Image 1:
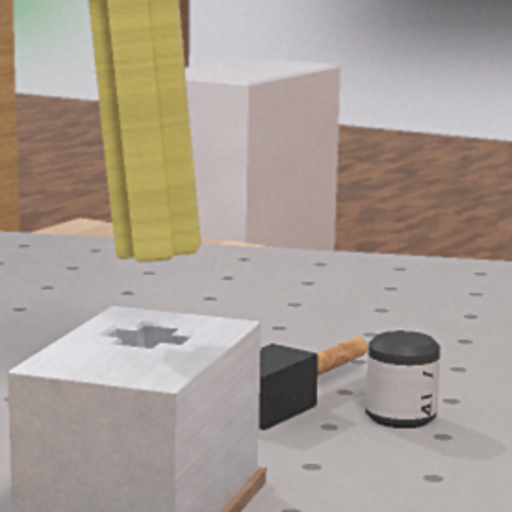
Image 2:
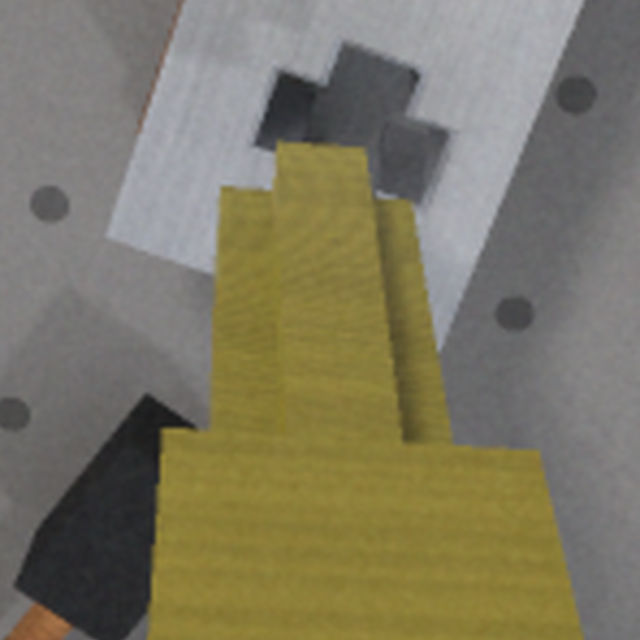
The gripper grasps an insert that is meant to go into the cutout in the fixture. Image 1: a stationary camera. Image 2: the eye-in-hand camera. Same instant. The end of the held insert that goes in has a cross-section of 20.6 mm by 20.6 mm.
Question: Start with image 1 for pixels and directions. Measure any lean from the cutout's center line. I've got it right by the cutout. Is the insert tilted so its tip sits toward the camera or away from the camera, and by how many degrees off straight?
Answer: Tip toward the camera, 2°
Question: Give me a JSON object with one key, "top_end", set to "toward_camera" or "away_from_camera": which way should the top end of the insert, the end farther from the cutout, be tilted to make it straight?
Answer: {"top_end": "toward_camera"}
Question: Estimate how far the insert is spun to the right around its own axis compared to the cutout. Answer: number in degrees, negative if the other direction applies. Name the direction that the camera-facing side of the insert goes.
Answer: 14
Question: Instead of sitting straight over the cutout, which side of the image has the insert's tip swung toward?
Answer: Right
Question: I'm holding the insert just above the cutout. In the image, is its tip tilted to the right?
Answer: Yes
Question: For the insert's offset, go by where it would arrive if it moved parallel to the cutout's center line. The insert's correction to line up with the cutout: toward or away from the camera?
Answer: Toward
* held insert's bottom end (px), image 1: (159, 253)
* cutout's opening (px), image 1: (147, 334)
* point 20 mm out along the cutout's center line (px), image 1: (147, 257)
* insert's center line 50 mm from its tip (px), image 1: (139, 53)
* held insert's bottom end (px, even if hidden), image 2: (312, 230)
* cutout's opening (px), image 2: (350, 141)
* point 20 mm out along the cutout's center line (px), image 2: (339, 201)
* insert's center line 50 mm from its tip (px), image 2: (326, 449)
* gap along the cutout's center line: 20.2 mm
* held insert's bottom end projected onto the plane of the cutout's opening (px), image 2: (326, 168)
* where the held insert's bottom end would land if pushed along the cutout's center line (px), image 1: (159, 330)
